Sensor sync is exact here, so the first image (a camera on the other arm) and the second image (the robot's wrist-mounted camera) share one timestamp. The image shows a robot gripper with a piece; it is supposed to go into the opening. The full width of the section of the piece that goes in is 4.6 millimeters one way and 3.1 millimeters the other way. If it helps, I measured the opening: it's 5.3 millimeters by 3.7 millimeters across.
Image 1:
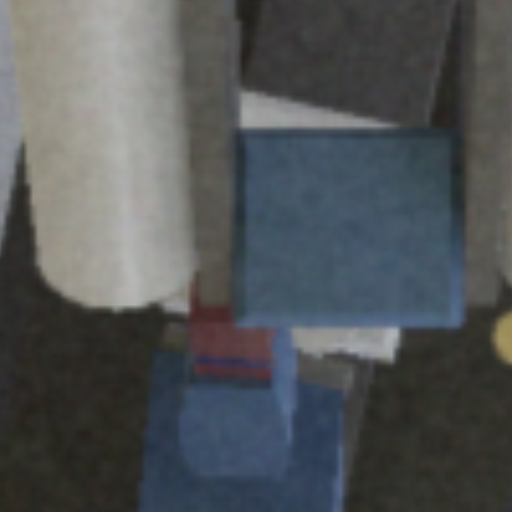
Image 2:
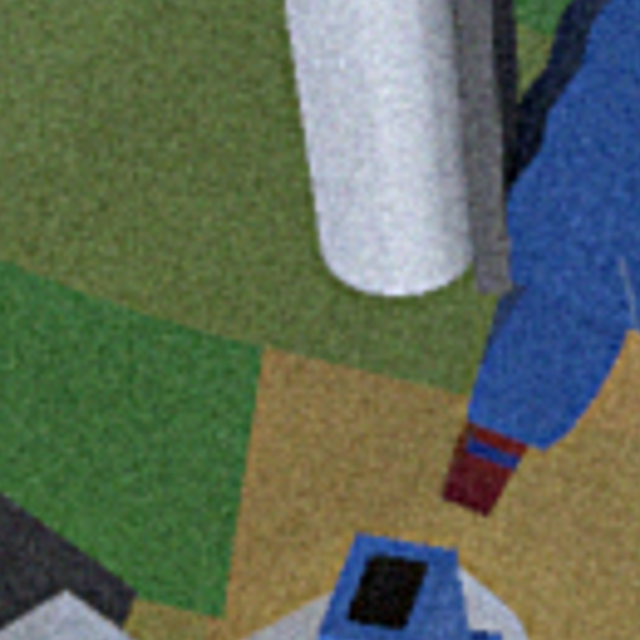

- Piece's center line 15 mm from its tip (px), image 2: [557, 322]
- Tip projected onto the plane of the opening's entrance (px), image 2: [476, 515]
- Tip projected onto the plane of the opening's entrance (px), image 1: [227, 299]
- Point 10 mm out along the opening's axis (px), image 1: [348, 236]
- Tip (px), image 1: [230, 298]
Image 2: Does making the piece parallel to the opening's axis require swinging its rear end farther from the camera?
Yes
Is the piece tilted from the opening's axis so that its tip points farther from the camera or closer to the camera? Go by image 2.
Farther
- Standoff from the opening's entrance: 3 mm
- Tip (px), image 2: [471, 479]
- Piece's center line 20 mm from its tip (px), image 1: [240, 426]
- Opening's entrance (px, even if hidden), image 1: [348, 234]
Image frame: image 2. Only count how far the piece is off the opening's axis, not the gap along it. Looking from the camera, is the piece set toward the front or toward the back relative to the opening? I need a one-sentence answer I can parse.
It is set toward the back.
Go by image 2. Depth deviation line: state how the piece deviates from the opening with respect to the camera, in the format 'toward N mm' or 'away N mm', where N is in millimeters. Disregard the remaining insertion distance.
away 5 mm
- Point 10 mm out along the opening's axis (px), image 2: [365, 475]
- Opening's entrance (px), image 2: [387, 591]
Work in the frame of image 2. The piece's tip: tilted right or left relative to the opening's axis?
Left
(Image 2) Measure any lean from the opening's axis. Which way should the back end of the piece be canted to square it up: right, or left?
It should be canted left.
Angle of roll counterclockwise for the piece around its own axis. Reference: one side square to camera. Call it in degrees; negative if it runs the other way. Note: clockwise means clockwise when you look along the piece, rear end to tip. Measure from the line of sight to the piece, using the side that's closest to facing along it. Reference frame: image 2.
11
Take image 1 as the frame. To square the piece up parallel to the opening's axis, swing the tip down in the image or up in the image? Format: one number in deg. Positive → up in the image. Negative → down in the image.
-24
